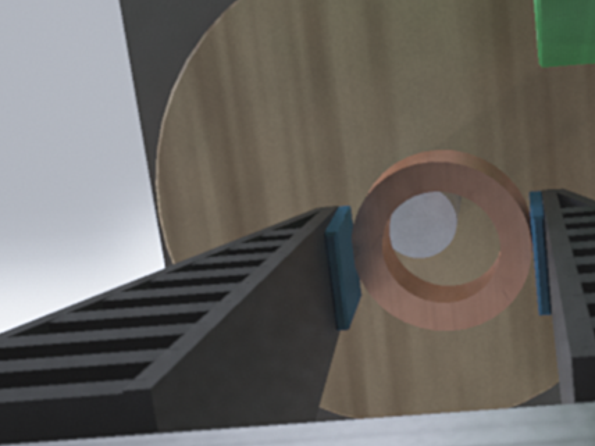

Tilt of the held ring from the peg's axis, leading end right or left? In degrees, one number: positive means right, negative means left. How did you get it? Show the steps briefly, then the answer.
Leading end at [446, 232]
10 mm back along its center line: [438, 255]
If it were straight, that would be at [441, 254]
The difference has a component of 2.8 px left
At about 6.29 px/mm, that's 2.8 / 6.29 = 0.4 mm
Its back end leans asin(0.4 / 10) = 2° that way, so its leading end points right
Answer: 2
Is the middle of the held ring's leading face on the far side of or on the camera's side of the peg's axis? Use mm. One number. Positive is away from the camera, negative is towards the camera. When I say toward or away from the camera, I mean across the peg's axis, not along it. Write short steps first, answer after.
Leading end at [446, 232], peg at [418, 221]
Gap along the axis ≈ 34.8 mm
Pushed straight on, it lands at [458, 176]
Its miss has a component of 54.6 px towards the camera
Scale that way ≈ 4.64 px/mm
Offset = 54.6 / 4.64 = 11.8 mm
Answer: -11.8
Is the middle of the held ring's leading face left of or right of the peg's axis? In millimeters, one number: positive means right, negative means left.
5.5
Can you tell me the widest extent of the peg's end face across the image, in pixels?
77
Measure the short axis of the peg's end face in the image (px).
72
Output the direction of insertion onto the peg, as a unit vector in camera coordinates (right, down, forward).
[0.02, -0.23, 0.97]
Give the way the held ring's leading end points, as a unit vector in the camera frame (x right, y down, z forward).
[0.07, -0.26, 0.96]
